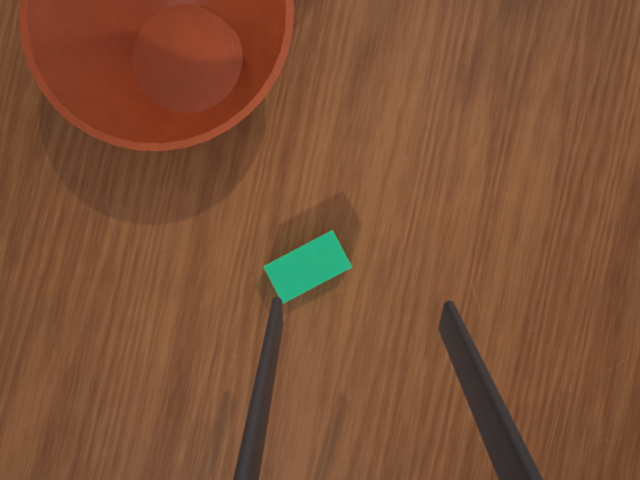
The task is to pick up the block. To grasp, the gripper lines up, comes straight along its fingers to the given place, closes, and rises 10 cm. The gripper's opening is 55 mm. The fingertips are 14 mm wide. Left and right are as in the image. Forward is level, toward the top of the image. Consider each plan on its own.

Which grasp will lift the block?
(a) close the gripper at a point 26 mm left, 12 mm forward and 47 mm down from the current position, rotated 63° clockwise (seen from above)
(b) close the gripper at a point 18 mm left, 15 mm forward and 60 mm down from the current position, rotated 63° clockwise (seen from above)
(b)
